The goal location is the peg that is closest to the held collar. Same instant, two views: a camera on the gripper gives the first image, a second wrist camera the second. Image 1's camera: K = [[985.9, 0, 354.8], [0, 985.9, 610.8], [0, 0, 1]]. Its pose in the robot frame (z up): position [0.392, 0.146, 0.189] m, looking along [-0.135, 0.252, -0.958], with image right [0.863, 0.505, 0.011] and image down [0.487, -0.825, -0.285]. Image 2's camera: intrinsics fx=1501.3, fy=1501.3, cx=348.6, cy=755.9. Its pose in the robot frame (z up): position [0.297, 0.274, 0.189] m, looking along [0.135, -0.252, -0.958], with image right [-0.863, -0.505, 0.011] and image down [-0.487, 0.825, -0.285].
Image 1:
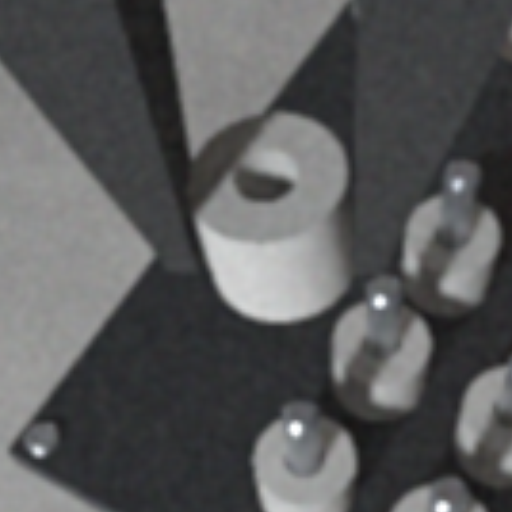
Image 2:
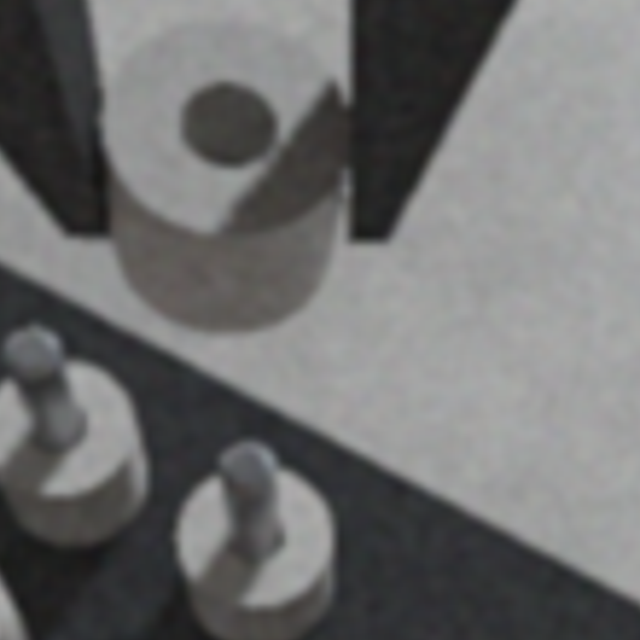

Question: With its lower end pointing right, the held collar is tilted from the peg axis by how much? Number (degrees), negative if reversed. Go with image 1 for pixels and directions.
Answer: 5
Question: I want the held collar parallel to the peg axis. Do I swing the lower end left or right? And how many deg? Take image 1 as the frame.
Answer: left, 5 degrees
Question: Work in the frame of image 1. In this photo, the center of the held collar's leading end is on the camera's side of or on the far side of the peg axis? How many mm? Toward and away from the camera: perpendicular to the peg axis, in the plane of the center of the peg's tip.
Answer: far side, 0.1 mm
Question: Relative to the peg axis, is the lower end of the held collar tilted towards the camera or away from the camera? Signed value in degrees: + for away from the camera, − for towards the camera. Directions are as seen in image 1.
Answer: -3
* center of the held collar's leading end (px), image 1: (285, 260)
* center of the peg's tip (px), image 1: (300, 413)
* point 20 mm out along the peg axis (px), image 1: (294, 349)
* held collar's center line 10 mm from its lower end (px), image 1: (272, 205)
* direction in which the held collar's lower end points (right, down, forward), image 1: [0.09, 0.32, 0.94]
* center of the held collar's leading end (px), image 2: (223, 237)
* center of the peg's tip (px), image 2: (247, 466)
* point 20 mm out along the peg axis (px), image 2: (236, 370)
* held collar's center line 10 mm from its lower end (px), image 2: (226, 163)
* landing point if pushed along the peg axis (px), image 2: (248, 466)
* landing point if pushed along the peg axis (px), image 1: (299, 413)
